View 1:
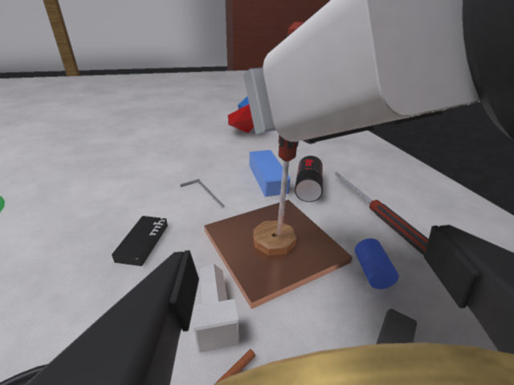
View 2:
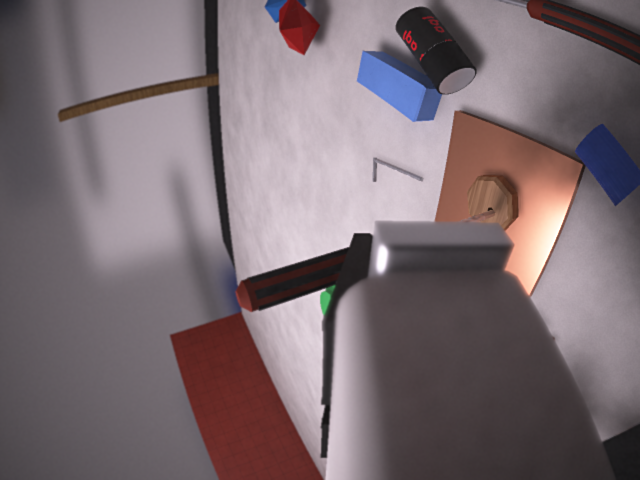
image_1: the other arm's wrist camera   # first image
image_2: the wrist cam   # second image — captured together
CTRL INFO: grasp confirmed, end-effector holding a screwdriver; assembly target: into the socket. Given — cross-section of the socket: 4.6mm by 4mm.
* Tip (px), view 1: (279,233)
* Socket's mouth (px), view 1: (274,235)
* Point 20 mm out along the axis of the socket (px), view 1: (276,213)
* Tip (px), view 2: (492,212)
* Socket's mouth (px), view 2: (490,211)
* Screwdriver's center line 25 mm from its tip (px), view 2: (464,223)
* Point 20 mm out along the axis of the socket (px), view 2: (468,219)
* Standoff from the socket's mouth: 3 mm
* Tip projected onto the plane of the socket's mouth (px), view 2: (496,211)
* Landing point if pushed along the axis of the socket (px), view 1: (278,237)
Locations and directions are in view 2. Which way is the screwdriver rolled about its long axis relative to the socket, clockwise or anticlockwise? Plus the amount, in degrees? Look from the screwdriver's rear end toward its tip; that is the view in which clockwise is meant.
Can't tell exactly from this view: probably between 10° clockwise and 35° anticlockwise. A closer look or another angle would help.
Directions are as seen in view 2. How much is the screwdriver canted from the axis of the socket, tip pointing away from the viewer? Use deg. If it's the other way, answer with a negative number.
1
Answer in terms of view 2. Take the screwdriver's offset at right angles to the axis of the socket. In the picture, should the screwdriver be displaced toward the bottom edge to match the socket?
No
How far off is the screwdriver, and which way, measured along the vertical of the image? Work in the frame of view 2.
1 mm toward the bottom
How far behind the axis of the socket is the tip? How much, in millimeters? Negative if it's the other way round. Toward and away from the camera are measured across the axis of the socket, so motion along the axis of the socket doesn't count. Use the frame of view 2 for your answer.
-4
